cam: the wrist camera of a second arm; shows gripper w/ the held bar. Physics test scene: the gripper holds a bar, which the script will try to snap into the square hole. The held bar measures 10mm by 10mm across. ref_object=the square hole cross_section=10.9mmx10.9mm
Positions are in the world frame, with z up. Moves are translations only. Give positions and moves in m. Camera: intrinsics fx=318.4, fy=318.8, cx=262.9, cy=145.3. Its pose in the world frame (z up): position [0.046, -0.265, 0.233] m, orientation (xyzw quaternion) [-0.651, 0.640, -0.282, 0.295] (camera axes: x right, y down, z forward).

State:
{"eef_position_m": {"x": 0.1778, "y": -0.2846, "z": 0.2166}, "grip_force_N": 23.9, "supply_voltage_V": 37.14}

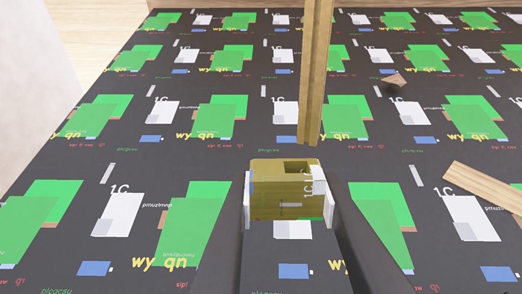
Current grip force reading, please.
23.9 N
